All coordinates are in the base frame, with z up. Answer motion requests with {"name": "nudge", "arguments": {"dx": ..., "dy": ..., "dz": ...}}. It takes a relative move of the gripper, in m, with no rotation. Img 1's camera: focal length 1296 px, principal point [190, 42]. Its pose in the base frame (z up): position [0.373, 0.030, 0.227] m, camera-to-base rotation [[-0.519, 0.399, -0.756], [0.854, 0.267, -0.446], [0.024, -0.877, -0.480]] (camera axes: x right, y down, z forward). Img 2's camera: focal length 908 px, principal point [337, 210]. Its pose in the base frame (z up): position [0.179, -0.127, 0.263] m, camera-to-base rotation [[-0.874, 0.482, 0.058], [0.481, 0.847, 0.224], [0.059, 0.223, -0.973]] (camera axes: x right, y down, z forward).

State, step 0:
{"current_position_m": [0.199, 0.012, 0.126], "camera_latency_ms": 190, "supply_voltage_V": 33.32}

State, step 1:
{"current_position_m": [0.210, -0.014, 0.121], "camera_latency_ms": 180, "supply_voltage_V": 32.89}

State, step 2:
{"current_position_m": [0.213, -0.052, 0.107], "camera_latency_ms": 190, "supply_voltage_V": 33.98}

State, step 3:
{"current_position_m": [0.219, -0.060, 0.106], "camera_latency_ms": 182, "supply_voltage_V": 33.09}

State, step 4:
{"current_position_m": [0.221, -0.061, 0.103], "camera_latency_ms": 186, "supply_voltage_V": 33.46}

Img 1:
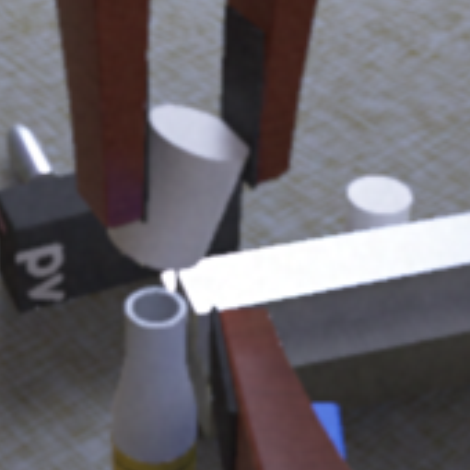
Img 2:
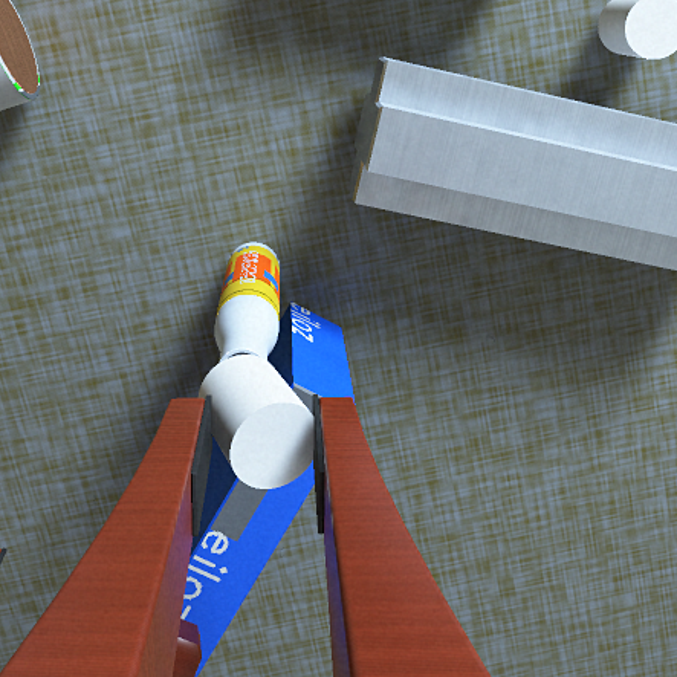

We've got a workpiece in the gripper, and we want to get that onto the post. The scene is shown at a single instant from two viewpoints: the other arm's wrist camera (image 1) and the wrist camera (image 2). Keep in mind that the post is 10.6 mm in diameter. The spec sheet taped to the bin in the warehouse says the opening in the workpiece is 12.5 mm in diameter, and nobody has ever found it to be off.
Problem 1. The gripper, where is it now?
[0.221, -0.061, 0.103]

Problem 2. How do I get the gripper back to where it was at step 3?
{"name": "nudge", "arguments": {"dx": -0.002, "dy": 0.001, "dz": 0.003}}

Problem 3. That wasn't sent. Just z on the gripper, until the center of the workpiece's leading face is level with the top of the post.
{"name": "nudge", "arguments": {"dx": 0.000, "dy": 0.000, "dz": -0.013}}

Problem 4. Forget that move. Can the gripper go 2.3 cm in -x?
{"name": "nudge", "arguments": {"dx": -0.023, "dy": 0.000, "dz": 0.000}}
